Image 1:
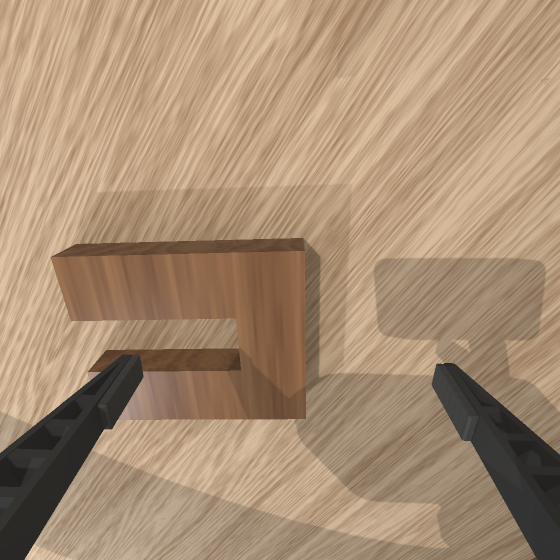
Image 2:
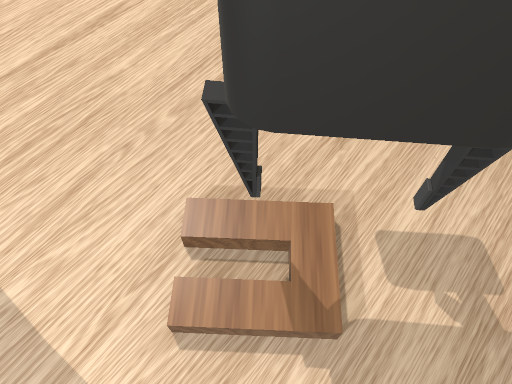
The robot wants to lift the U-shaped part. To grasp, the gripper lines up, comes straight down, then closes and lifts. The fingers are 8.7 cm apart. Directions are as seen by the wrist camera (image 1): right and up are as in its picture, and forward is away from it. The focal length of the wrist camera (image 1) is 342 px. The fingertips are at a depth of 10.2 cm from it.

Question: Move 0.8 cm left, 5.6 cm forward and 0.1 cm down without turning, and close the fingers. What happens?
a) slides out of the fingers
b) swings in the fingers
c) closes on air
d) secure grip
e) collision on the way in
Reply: d

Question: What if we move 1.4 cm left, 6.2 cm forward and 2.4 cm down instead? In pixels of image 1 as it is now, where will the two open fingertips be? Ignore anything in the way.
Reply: (165, 383) and (346, 388)

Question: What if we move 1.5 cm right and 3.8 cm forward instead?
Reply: (216, 342) and (427, 347)
